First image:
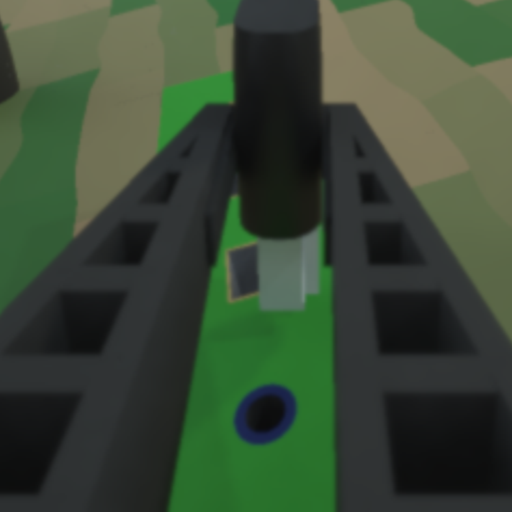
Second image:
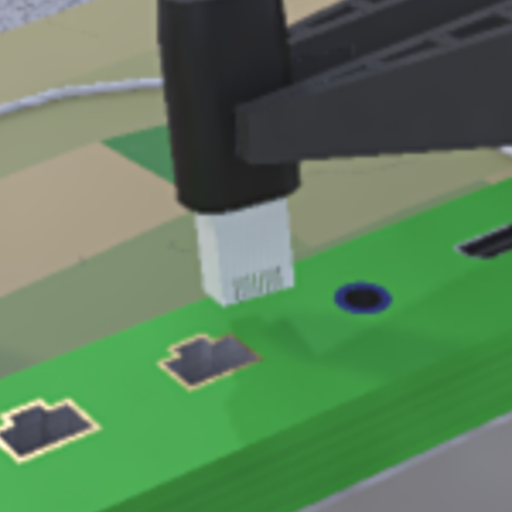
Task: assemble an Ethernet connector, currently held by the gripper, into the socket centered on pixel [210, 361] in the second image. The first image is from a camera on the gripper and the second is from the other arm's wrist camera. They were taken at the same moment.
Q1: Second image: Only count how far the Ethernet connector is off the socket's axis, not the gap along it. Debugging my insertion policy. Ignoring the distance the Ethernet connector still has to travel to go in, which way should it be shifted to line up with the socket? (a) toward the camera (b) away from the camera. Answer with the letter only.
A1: a
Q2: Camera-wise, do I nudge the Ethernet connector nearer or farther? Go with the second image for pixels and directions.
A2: nearer
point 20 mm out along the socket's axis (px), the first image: (222, 174)
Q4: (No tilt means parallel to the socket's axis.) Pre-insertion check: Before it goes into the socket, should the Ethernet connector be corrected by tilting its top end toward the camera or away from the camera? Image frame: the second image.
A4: Its top end should be tilted 9.2° toward the camera.
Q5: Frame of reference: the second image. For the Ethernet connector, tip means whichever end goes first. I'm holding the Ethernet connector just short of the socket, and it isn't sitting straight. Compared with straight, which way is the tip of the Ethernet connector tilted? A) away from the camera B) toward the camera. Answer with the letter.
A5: B
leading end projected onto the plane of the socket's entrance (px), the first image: (290, 307)
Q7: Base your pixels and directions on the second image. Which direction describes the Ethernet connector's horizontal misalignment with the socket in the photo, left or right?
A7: Right
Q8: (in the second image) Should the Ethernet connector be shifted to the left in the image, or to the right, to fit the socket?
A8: It should be shifted to the left.
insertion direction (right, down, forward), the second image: [0.01, 0.81, 0.58]
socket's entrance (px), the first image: (249, 268)
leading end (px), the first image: (284, 283)
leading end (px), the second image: (249, 289)
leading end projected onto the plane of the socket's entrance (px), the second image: (248, 317)
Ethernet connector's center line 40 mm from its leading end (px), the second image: (222, 26)
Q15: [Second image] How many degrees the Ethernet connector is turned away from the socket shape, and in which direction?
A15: 10.2° clockwise
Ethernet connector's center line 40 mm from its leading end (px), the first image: (278, 50)
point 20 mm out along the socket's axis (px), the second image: (211, 243)
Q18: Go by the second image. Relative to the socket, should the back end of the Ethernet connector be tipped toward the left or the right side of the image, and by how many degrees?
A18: Toward the right side, 6.2 degrees
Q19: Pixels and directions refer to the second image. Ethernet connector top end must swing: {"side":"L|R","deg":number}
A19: {"side":"R","deg":6.2}
